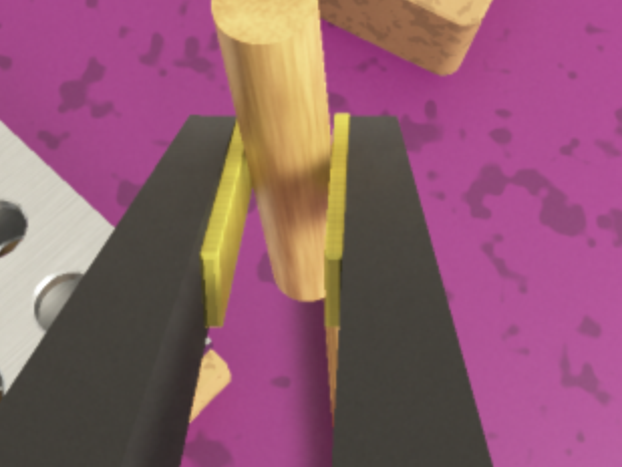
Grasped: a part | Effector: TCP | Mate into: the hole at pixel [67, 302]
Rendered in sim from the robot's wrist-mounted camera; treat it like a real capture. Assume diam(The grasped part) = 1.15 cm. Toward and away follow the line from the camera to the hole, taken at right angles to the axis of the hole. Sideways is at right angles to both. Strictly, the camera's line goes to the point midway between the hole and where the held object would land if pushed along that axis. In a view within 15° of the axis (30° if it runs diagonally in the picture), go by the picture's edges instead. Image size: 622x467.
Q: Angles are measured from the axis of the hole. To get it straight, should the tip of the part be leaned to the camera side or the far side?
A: Lean it 2° to the far side.
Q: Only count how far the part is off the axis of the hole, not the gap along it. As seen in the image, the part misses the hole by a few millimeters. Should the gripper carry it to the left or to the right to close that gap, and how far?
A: To the left, 39 mm
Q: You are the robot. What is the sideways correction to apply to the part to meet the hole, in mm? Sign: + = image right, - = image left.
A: -39 mm
